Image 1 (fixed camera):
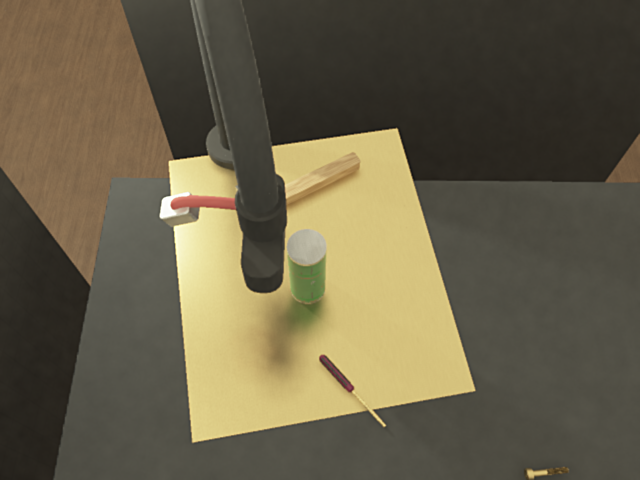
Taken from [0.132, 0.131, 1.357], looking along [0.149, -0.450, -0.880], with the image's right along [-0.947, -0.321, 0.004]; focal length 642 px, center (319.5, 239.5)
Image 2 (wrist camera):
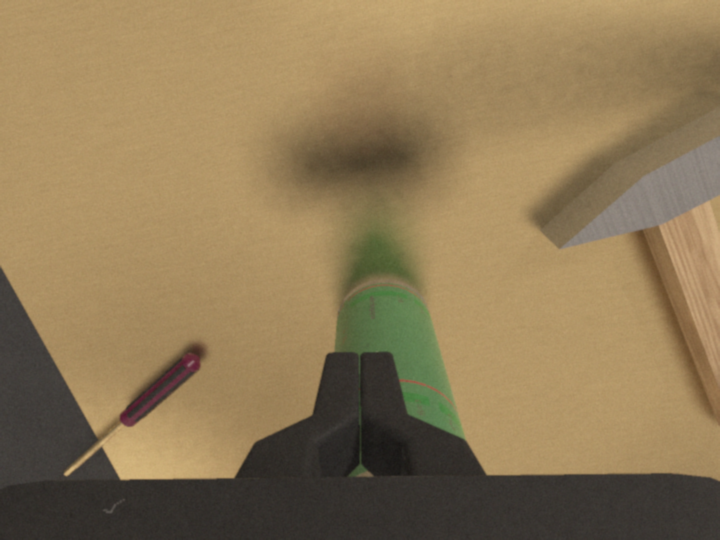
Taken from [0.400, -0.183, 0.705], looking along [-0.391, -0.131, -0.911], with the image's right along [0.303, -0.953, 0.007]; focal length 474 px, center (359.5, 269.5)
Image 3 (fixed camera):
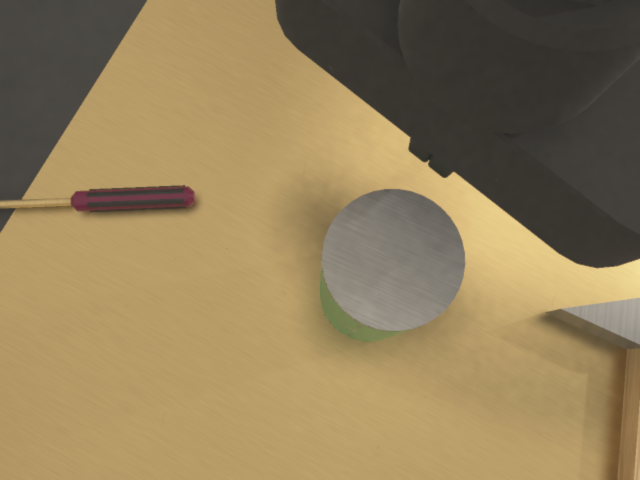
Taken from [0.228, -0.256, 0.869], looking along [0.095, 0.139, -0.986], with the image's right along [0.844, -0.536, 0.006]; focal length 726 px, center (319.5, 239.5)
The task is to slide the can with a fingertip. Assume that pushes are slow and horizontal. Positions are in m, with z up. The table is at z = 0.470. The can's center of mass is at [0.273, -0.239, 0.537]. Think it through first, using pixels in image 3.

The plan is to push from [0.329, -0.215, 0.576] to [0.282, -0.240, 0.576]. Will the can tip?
Center of mass: [378, 279]
Path: [466, 148] to [405, 258]
The push is 0.106 m up, and the edge of the base is 0.026 m past the center of mass.
Tipping takes table friction over about 0.2, and most tables have more.
Answer: Yes
